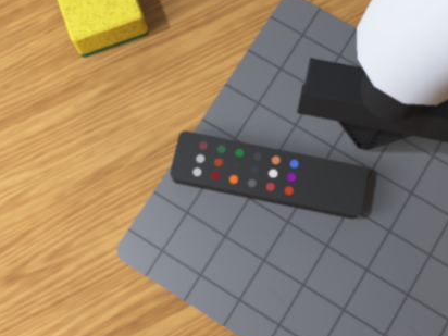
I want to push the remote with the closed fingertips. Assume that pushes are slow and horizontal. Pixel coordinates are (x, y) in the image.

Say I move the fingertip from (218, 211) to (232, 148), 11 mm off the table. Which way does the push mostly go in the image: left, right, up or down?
up

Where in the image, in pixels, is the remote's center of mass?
(268, 174)

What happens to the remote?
It slides, and turns clockwise by about 25° (seen from above).
